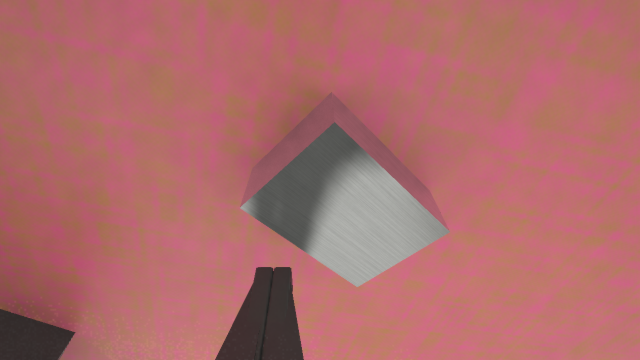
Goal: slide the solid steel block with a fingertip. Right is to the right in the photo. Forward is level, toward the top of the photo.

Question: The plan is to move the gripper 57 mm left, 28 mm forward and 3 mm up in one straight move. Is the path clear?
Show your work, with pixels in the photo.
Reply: Path of the gripper's tip: [275, 277] to [65, 220]
Height above the table: 14 mm to 17 mm
Nothing is in the way.
Answer: Yes.

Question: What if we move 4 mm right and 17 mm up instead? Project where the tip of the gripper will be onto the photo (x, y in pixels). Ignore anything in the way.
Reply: [281, 326]

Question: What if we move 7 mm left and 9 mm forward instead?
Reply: [250, 260]

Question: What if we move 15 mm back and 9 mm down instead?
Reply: [280, 282]

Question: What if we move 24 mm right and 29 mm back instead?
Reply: [342, 324]
